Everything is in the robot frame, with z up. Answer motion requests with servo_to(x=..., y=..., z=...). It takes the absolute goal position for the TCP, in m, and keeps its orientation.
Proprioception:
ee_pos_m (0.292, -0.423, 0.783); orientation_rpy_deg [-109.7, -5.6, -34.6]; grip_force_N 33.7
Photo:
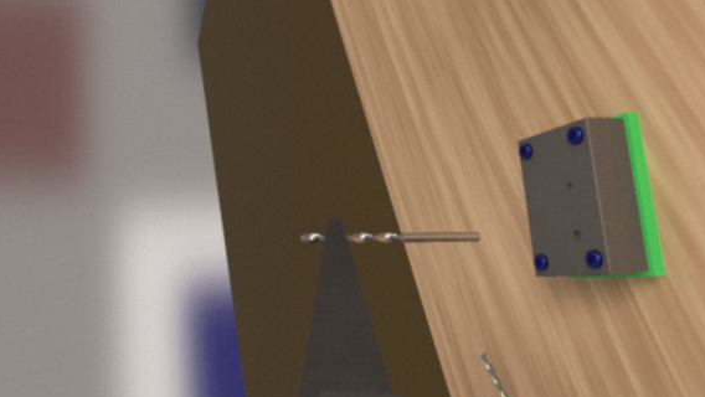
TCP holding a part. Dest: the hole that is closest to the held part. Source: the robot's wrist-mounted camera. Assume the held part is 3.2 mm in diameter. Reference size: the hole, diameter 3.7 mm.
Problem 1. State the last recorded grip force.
33.7 N
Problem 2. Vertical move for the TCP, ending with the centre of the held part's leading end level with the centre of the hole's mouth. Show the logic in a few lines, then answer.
Now at (0.292, -0.423, 0.783)
Move by (0.000, 0.000, -0.044)
x: 0.292 + 0.000 = 0.292
y: -0.423 + 0.000 = -0.423
z: 0.783 - 0.044 = 0.739
Final answer: servo_to(x=0.292, y=-0.423, z=0.739)
